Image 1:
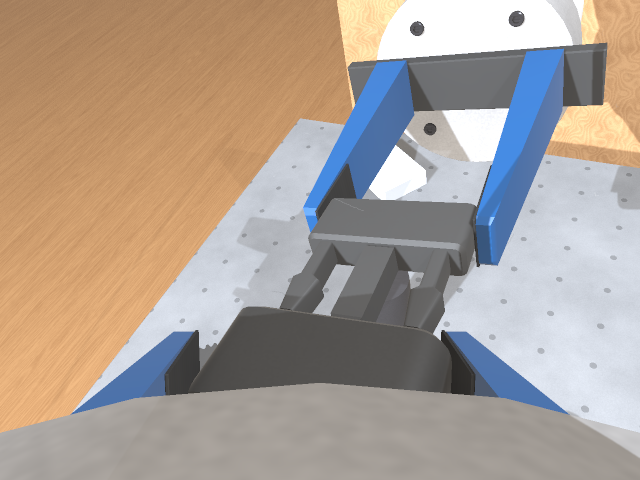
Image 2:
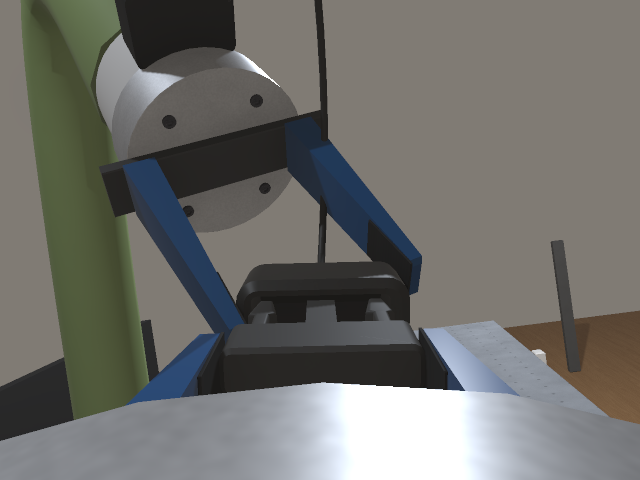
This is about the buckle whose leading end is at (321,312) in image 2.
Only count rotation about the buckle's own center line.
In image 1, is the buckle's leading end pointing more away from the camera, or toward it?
toward
